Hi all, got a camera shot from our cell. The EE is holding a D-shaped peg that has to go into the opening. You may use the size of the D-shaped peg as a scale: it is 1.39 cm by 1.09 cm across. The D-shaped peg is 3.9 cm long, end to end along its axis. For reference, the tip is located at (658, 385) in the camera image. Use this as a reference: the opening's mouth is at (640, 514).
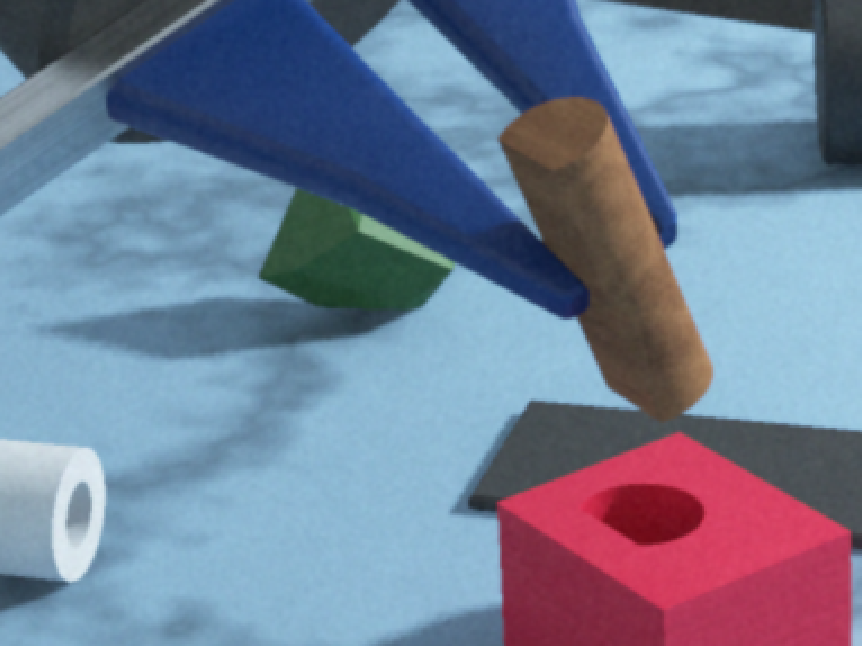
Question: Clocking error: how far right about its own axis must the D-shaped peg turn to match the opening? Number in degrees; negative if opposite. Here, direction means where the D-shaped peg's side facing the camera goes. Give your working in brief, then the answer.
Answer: Across its tip, its midline runs from (624, 412) to (692, 359)
Matched to the opening, that would run from (625, 413) to (691, 358)
So it's rolled about 2° left
So: +2
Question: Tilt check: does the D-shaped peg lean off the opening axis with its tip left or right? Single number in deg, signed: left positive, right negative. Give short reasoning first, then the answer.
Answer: Tip at (658, 385)
30 mm back along its center line: (576, 195)
If it were straight, that would be at (651, 155)
The difference has a component of 76.0 px left
At about 8.53 px/mm, that's 76.0 / 8.53 = 8.9 mm
Its upper end leans asin(8.9 / 30) = 17° that way, so its tip points right
So: -17
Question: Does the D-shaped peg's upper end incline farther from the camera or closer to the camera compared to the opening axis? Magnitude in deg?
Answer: Closer, 13°
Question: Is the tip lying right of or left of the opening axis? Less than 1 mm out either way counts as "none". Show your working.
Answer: Tip at (658, 385), opening at (640, 514)
Gap along the axis ≈ 19.9 mm
Pushed straight in, it lands at (663, 533)
Its miss has a component of 21.8 px right
Scale that way ≈ 8.14 px/mm
Offset = 21.8 / 8.14 = 2.7 mm
So: Right
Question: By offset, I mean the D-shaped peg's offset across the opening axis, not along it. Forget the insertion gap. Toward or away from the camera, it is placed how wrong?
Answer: Too much toward the camera
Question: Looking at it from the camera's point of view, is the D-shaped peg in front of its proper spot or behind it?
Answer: front
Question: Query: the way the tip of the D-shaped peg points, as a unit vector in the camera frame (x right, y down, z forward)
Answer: [0.32, 0.81, 0.48]
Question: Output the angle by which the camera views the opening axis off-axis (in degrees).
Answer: 61°
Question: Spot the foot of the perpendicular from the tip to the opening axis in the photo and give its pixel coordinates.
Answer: (636, 368)
